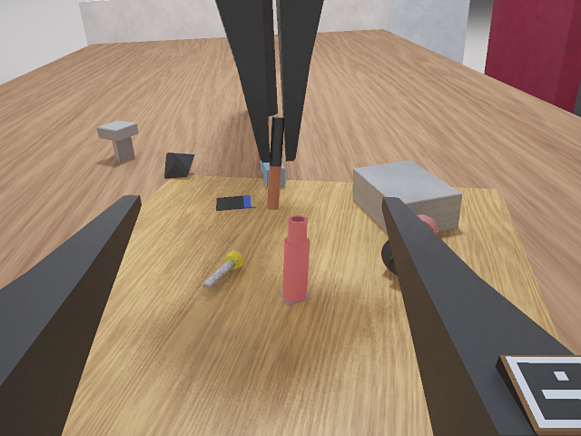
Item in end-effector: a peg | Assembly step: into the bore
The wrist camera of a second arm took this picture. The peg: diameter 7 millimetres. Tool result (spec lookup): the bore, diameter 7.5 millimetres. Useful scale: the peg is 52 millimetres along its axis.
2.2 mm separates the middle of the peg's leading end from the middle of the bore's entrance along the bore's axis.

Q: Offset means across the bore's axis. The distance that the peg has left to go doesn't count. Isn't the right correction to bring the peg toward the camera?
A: Yes
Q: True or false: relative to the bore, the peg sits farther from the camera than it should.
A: True
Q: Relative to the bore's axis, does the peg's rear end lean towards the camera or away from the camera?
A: away
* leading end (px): (272, 208)
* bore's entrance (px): (298, 218)
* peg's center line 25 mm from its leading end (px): (275, 165)
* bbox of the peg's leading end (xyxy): [266, 206, 278, 209]
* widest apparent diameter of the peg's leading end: 12 px
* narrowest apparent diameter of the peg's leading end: 3 px
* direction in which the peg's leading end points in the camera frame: [-0.07, 0.96, 0.27]
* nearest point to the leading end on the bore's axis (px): (298, 215)
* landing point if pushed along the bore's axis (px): (272, 211)
